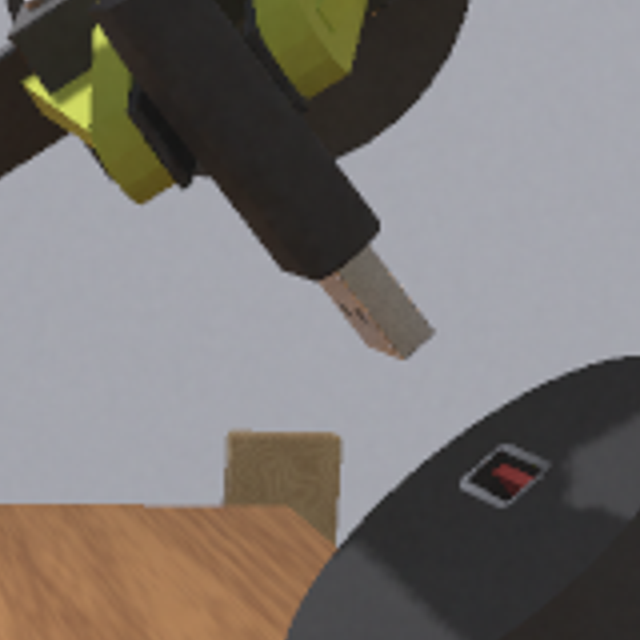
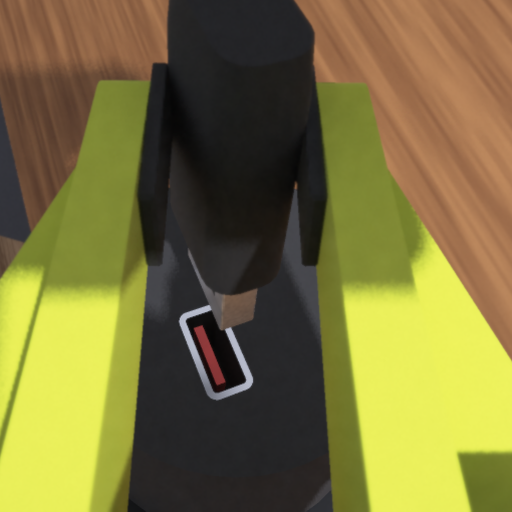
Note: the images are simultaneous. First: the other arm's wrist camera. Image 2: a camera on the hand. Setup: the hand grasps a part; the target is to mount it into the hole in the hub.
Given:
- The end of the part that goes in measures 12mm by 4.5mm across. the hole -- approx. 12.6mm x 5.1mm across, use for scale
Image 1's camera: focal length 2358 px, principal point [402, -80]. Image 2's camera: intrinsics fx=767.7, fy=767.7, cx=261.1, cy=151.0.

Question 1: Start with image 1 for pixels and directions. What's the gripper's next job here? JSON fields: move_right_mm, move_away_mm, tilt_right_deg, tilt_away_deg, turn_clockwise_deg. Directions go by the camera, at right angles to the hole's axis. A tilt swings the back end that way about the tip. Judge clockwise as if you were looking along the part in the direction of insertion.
{"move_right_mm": 0.0, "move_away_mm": 0.0, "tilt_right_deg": 0, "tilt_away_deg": 0, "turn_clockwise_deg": 0}
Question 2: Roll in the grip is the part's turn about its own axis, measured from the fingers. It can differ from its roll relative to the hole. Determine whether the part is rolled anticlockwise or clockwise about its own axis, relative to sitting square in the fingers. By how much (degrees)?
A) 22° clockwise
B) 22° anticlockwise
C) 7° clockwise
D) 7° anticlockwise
B
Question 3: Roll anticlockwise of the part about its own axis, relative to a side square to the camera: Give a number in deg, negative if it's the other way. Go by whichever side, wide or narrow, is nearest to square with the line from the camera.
+10
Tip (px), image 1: [401, 340]
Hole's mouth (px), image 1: [503, 475]
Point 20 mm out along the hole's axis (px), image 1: [391, 327]
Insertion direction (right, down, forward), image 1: [0.59, 0.80, 0.15]
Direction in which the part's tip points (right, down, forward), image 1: [0.59, 0.80, 0.15]
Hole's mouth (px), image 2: [215, 350]
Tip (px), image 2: [219, 286]
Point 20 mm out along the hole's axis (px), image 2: [220, 278]
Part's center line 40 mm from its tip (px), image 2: [236, 55]
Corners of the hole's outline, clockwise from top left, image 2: [184, 319], [216, 308], [247, 382], [214, 394]
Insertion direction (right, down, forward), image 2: [-0.08, 0.65, 0.76]
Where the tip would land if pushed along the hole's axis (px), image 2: [215, 350]
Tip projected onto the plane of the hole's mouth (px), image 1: [504, 475]
